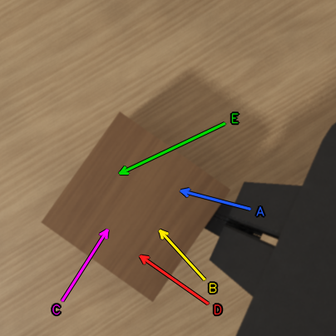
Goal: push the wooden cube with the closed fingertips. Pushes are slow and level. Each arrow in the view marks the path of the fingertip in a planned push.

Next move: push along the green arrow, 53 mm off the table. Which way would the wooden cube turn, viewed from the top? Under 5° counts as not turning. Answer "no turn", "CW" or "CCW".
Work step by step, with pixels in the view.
The push goes from (224, 123) to (120, 173).
In the view, it goes mostly left.
The center of mass is at (131, 200). Projected to the push's height, it's at (134, 204).
The push's line passes above the center of mass.
Pushing left, above the center of mass, turns it counterclockwise.
Answer: CCW
